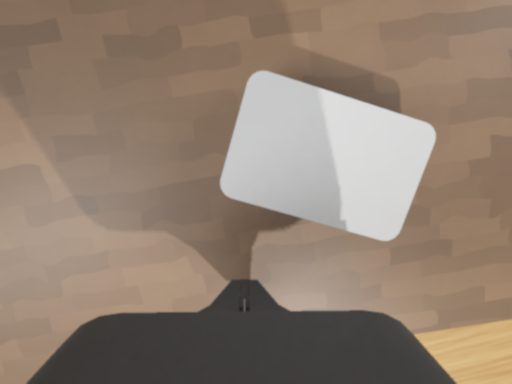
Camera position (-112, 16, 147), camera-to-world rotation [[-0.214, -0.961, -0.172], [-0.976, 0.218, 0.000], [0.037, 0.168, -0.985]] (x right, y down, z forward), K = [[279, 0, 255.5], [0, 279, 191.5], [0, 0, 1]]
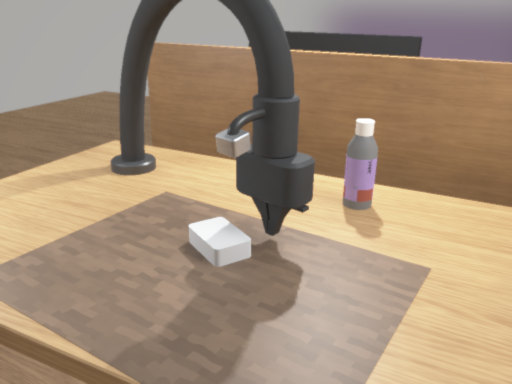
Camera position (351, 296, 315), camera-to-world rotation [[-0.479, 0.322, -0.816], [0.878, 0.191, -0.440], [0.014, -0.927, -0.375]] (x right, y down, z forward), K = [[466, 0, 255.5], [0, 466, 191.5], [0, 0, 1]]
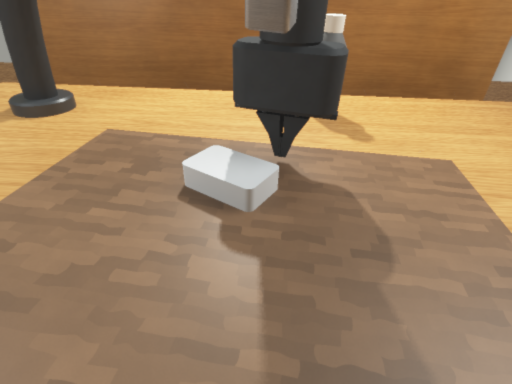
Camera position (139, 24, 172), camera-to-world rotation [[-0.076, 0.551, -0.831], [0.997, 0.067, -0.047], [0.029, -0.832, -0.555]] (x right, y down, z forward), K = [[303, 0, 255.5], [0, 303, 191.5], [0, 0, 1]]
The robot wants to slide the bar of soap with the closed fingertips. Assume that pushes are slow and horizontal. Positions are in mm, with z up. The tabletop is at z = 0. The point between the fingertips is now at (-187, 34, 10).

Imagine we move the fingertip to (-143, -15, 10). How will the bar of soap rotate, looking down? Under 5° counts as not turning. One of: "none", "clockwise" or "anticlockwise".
anticlockwise

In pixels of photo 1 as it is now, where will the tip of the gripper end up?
(319, 192)

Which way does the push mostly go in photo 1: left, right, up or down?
up

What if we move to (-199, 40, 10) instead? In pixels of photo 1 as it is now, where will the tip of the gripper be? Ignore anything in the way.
(237, 315)

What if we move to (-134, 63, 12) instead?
(162, 211)

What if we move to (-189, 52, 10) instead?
(210, 302)

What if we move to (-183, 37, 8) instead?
(237, 284)

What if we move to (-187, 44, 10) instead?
(224, 295)

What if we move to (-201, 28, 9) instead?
(260, 311)
